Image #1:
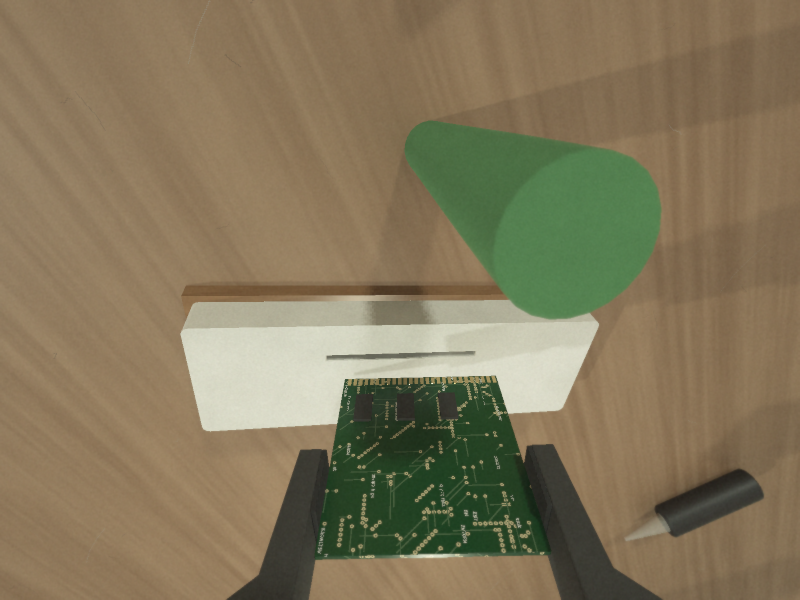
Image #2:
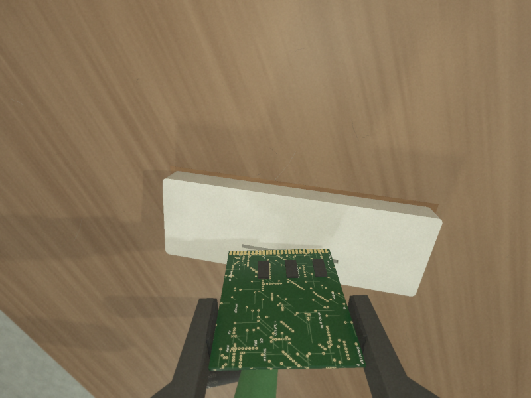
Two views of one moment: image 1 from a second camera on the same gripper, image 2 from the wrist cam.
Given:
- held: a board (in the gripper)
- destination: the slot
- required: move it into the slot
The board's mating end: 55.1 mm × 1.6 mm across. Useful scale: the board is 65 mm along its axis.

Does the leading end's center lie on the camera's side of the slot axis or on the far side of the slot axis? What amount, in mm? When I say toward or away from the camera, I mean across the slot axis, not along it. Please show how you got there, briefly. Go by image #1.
Image #1: leading end at (420, 378), slot at (403, 356)
Image #2: leading end at (279, 250), slot at (289, 254)
Let g be the gap along the axis, d the offset away from image #1's camera, and s the offset to the right in image #1
s ≈ 4.1 mm
In image #1 it looks 9.5 mm out along the axis: 0.68 g + 0.73 d - 0.01 s = 9.5
In image #2 it looks -0.9 mm out along the axis: 0.54 g - 0.81 d + 0.24 s = -0.9
Solving: g = 6.7 mm, d = 6.8 mm
Answer: 6.8 mm to the far side
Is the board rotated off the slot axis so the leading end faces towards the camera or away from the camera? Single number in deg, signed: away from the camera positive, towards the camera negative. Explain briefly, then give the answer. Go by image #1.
Leading end at (420, 378)
50 mm back along its center line: (428, 498)
If it were straight, that would be at (455, 509)
The difference has a component of 14.0 px towards the camera
At about 1.98 px/mm, that's 14.0 / 1.98 = 7.1 mm
Its rear end leans asin(7.1 / 50) = 8° that way, so its leading end points away from the camera
Answer: 8
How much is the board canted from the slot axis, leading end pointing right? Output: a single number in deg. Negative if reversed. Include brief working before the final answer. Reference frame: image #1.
Leading end at (420, 378)
50 mm back along its center line: (428, 498)
If it were straight, that would be at (455, 509)
The difference has a component of 23.6 px left
At about 3.73 px/mm, that's 23.6 / 3.73 = 6.3 mm
Its rear end leans asin(6.3 / 50) = 7° that way, so its leading end points right
Answer: 7
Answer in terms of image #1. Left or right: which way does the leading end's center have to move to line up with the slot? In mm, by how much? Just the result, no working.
4.1 mm left
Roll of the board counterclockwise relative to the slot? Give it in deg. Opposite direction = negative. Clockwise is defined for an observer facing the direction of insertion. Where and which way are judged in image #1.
7
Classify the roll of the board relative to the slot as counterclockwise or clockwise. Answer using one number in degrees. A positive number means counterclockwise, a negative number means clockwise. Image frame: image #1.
7
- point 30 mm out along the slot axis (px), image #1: (418, 419)
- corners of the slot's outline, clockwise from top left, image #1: (326, 355), (475, 351), (474, 356), (326, 360)
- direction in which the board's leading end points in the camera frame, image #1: [-0.01, -0.47, 0.88]
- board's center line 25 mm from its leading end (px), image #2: (281, 284)
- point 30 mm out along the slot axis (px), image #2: (284, 287)
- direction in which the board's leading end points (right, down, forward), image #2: [-0.01, -0.47, 0.88]
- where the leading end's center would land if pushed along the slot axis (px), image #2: (280, 244)
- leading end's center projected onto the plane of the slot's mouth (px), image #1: (416, 366)
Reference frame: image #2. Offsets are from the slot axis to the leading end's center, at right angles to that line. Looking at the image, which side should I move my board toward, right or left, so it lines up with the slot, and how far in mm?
Right, 6.0 mm
